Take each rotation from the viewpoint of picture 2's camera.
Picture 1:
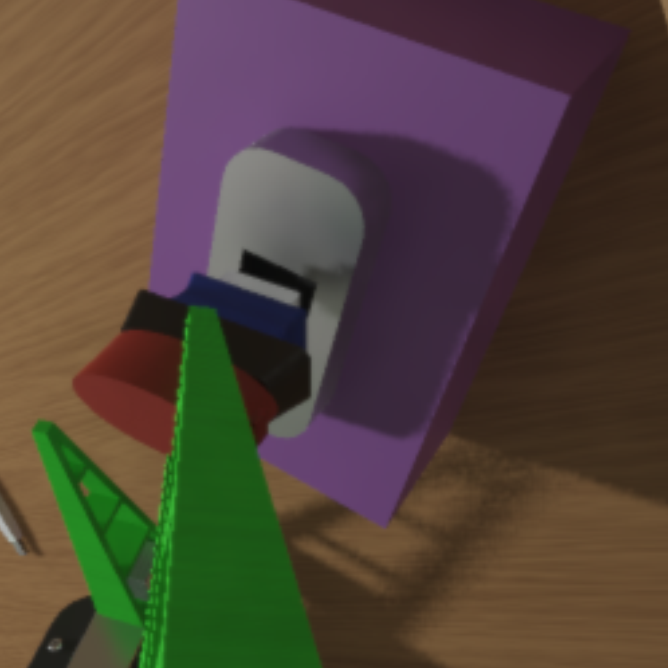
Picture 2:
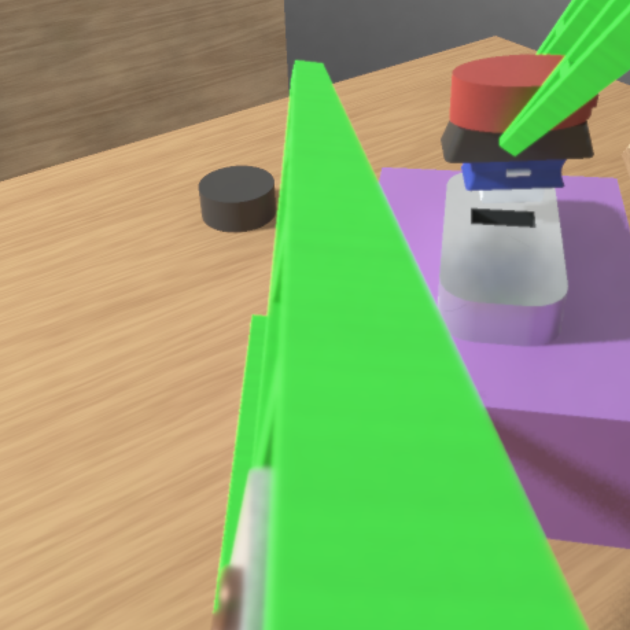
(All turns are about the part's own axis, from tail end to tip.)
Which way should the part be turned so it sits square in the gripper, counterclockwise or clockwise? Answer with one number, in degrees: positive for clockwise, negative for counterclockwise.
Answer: 10
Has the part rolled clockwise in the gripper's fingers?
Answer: no
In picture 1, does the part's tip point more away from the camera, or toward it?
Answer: away
